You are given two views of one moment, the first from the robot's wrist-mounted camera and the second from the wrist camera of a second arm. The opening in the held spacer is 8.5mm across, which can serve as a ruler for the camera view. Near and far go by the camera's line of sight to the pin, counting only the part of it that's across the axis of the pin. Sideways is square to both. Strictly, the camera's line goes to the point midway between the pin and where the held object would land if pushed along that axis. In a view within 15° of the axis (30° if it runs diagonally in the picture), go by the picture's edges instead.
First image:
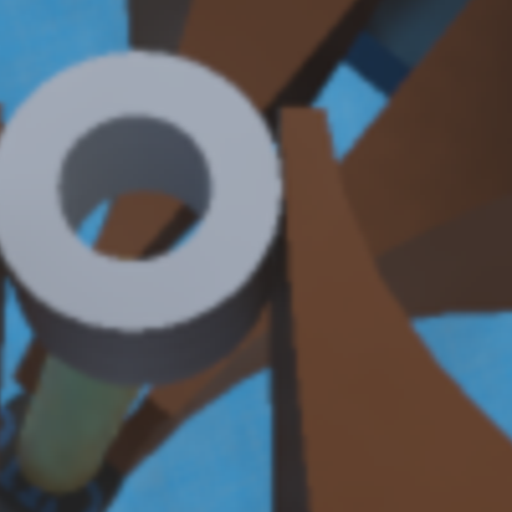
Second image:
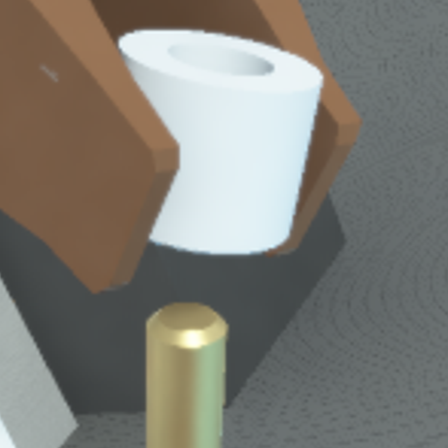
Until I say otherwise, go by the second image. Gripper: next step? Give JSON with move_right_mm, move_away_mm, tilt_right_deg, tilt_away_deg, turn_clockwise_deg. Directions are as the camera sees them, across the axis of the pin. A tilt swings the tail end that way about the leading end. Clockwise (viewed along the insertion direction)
{"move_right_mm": -0.4, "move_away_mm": 0.4, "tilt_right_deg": -8, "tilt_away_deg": -5, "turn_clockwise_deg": 0}
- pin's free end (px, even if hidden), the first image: (124, 307)
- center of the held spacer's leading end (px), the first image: (143, 257)
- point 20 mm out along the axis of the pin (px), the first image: (165, 217)
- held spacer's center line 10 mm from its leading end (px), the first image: (136, 204)
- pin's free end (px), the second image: (186, 316)
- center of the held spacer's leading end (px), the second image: (194, 216)
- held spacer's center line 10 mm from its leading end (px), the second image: (214, 98)
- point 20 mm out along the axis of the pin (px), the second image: (192, 95)
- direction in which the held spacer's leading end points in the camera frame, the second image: [-0.16, 0.83, 0.53]
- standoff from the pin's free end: 9.8 mm
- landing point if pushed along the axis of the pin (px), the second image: (191, 319)
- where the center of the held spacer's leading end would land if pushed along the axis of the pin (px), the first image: (124, 299)

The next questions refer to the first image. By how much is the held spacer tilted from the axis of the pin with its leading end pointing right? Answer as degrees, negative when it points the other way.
8.8

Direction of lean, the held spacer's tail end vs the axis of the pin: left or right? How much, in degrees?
left, 8.8 degrees
